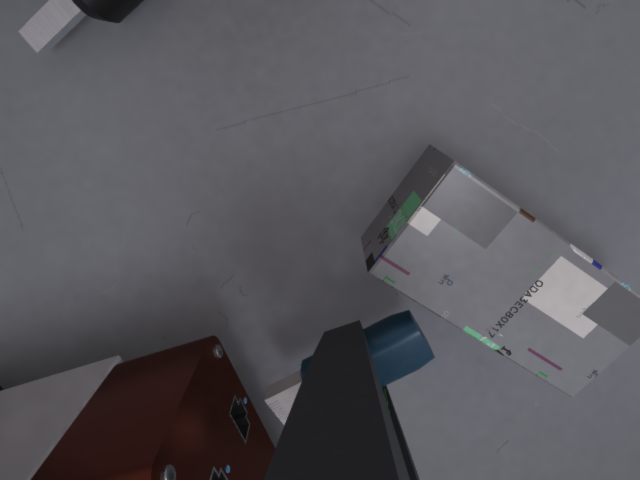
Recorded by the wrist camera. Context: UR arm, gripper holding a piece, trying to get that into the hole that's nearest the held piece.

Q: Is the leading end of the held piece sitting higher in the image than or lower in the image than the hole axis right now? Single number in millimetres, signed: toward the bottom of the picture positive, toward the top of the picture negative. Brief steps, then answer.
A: Tip at (274, 406), hole at (240, 419)
Gap along the axis ≈ 12.0 mm
Pushed straight in, it lands at (241, 415)
Its miss has a component of 3.5 px toward the top of the picture
Scale that way ≈ 3.22 px/mm
Offset = 3.5 / 3.22 = 1.1 mm
=> -1.1

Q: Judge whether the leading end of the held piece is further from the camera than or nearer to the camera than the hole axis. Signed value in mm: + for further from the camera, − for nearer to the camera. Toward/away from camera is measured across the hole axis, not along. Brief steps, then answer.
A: Tip at (274, 406), hole at (240, 419)
Gap along the axis ≈ 12.0 mm
Pushed straight in, it lands at (241, 415)
Its miss has a component of 1.8 px further from the camera
Scale that way ≈ 1.26 px/mm
Offset = 1.8 / 1.26 = 1.4 mm
=> 1.4

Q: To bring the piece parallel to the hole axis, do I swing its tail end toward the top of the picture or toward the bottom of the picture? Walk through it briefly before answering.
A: Tip at (274, 406)
50 mm back along its center line: (411, 338)
If it were straight, that would be at (423, 366)
The difference has a component of 29.1 px toward the top of the picture
At about 3.37 px/mm, that's 29.1 / 3.37 = 8.6 mm
Its tail end leans asin(8.6 / 50) = 10° that way, so its tip points toward the bottom of the picture
=> Down

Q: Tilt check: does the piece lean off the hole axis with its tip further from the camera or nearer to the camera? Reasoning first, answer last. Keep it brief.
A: If it were straight, the piece would be seen about 71° from end-on
It's seen about 65° from end-on
Its tail end leans 71 - 65 = 6° nearer to the camera, so its tip points further from the camera
=> Further
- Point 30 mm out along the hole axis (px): (326, 395)
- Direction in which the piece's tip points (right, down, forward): [-0.86, 0.48, 0.17]
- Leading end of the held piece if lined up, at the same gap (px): (274, 409)
